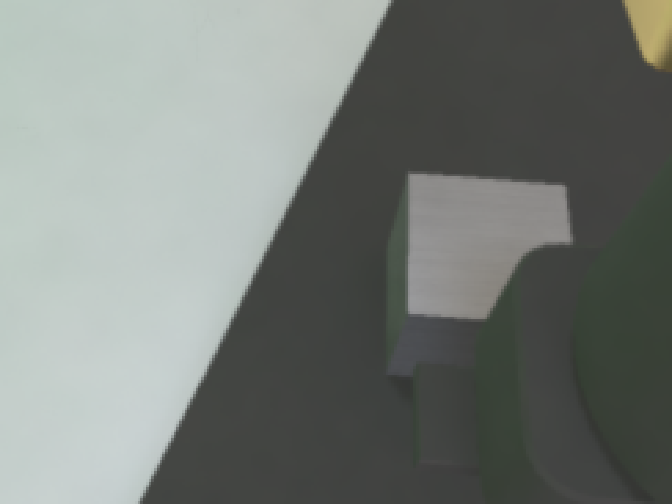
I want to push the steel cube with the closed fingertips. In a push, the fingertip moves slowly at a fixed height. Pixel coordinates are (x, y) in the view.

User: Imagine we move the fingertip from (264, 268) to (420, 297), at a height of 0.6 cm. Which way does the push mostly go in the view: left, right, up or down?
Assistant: right

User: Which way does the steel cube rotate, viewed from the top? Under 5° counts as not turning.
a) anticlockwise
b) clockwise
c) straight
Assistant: c
